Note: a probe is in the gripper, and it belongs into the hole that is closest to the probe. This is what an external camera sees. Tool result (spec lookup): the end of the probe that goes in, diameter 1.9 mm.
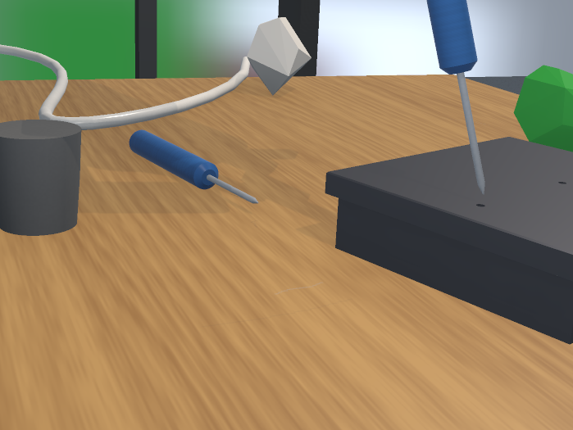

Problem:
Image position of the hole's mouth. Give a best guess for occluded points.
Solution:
(480, 205)
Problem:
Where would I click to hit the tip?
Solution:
(483, 194)
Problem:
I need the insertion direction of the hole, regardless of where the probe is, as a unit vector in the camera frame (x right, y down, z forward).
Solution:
[-0.06, 0.96, 0.28]
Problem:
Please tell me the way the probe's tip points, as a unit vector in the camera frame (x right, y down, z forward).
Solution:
[0.21, 0.96, 0.17]
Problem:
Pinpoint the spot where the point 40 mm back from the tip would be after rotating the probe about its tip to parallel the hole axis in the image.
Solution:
(500, 37)
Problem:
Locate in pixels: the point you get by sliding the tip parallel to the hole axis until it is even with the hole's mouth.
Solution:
(482, 203)
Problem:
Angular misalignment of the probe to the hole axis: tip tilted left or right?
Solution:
Right
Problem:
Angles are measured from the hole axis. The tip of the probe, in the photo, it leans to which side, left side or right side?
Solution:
right
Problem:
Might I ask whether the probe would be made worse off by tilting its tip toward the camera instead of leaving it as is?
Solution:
Yes
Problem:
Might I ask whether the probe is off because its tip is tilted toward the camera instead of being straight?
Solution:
Yes
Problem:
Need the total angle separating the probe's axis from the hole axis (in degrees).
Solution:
17°
